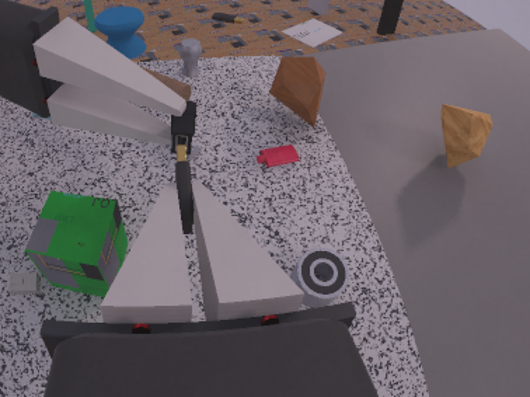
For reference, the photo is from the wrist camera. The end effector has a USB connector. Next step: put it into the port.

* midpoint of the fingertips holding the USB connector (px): [183, 188]
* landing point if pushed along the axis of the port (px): [181, 143]
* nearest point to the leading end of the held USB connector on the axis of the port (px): [180, 152]
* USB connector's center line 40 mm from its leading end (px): [185, 219]
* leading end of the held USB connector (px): [180, 152]
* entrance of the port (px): [181, 143]
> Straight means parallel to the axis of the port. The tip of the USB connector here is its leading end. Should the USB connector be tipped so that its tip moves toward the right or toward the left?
Its tip should move toward the right.
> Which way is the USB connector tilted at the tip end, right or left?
Left
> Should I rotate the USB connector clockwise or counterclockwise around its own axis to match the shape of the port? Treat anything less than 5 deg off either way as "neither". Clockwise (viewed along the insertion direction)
neither
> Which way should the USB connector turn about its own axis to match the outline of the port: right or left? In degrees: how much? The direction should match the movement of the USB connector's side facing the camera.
0 deg
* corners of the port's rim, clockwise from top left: [177, 136], [186, 136], [185, 151], [176, 150]
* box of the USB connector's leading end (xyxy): [176, 144, 185, 159]
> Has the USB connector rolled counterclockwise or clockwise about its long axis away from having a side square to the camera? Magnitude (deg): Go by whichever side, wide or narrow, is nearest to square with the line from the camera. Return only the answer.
clockwise, 4 deg
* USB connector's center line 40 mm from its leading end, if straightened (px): [174, 219]
